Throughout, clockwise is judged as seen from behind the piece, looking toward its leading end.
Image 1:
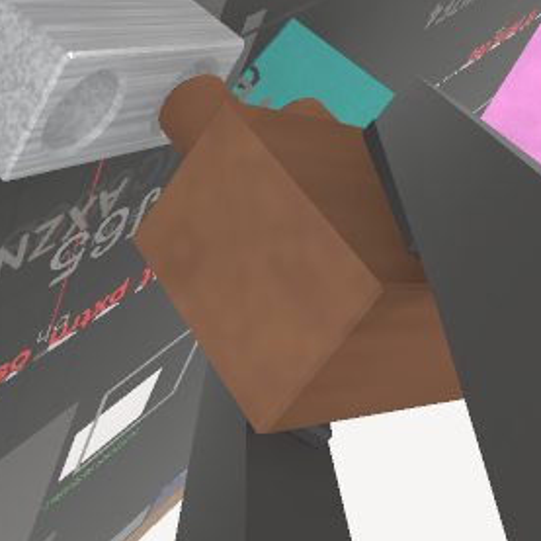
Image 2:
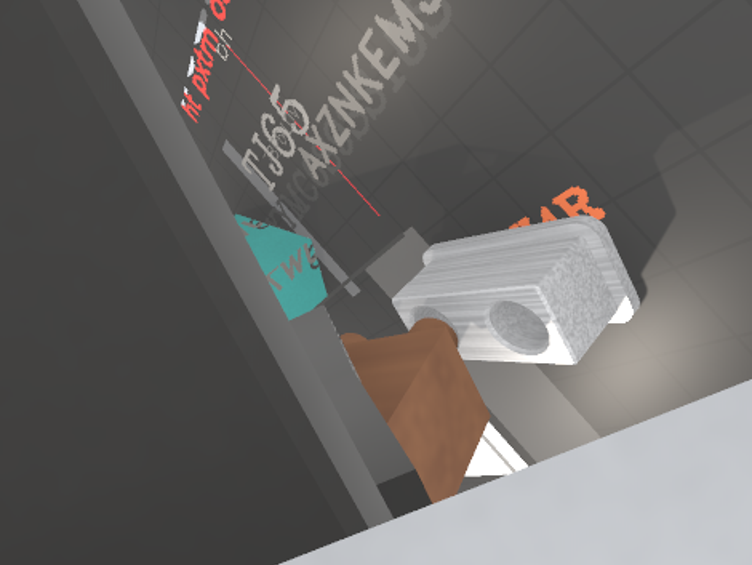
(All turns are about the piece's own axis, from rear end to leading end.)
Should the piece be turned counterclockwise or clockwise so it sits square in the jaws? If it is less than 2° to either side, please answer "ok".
clockwise

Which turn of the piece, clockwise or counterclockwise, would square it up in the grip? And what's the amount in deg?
clockwise, 4°
